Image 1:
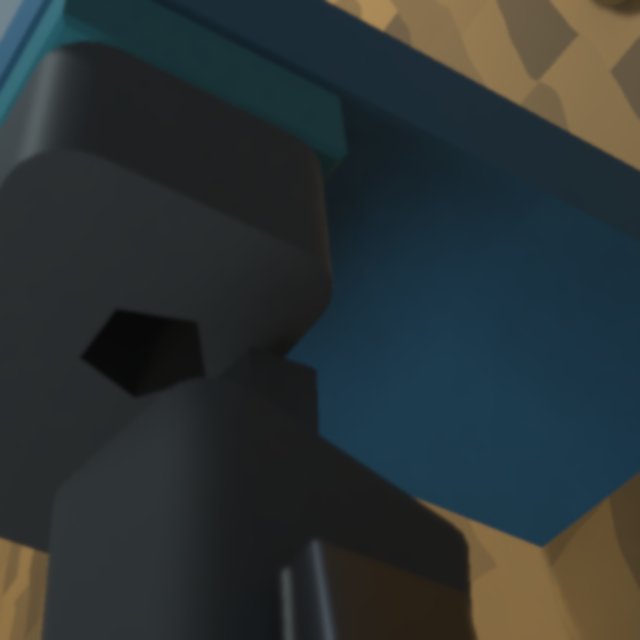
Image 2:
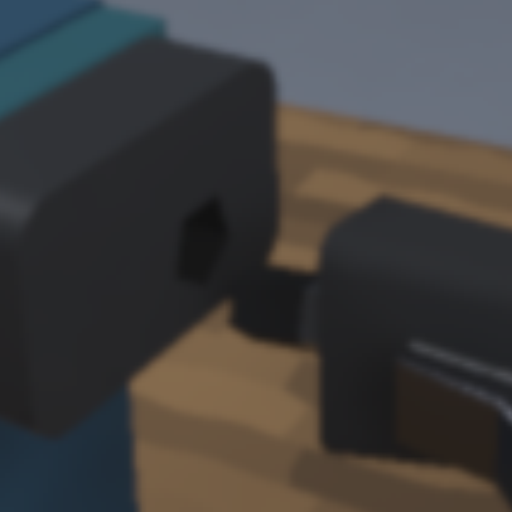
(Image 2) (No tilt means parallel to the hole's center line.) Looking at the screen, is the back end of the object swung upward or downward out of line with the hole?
upward
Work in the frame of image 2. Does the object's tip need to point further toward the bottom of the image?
No
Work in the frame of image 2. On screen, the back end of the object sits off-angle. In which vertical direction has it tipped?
Up
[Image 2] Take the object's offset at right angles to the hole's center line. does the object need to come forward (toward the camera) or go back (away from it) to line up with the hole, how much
forward, 13.1 mm
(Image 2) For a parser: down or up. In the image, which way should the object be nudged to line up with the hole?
up
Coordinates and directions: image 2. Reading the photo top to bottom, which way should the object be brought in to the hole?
Toward the top
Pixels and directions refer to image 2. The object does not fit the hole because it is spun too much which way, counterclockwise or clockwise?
clockwise
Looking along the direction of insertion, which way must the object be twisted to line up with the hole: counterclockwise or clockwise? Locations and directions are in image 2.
counterclockwise
